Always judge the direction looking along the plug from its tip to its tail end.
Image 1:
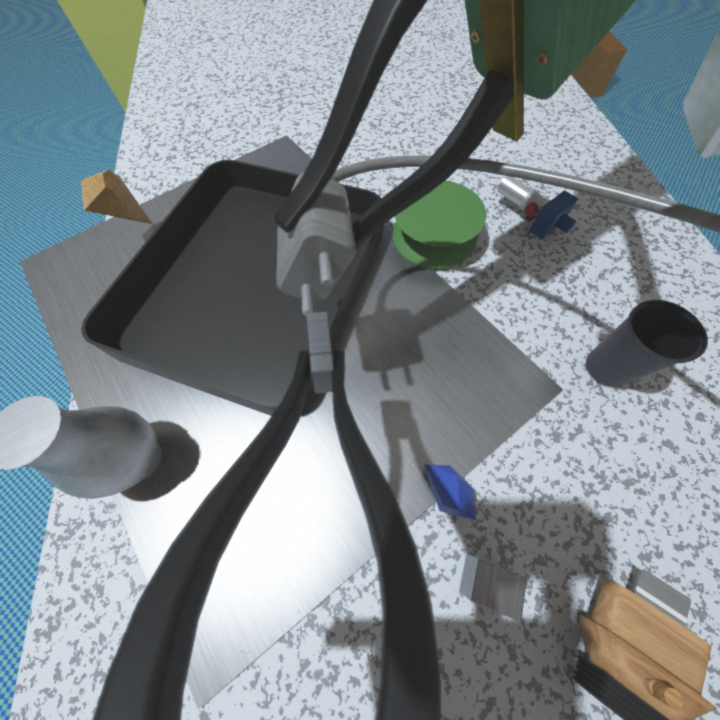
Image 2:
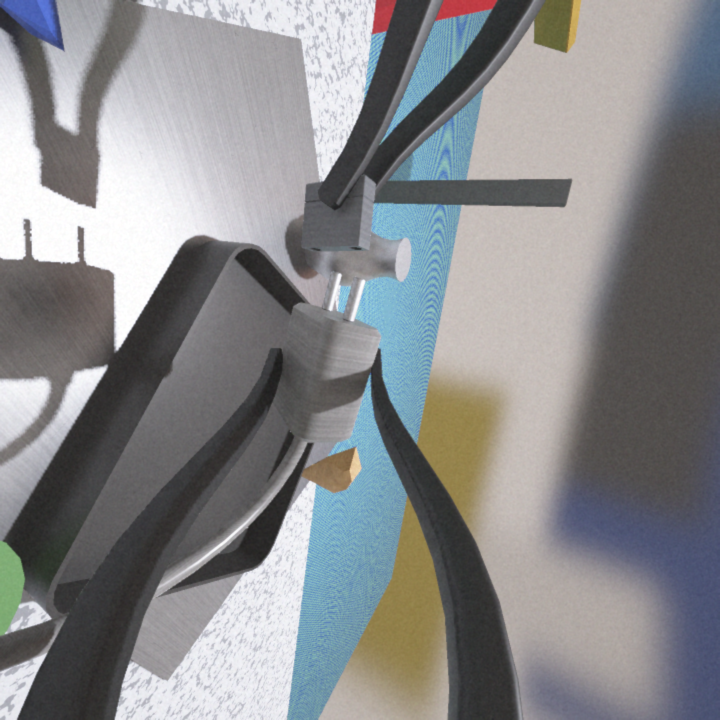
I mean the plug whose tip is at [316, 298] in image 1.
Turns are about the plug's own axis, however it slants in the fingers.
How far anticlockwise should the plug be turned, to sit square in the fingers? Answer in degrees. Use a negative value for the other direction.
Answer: -31

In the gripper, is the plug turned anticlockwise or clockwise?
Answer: Anticlockwise
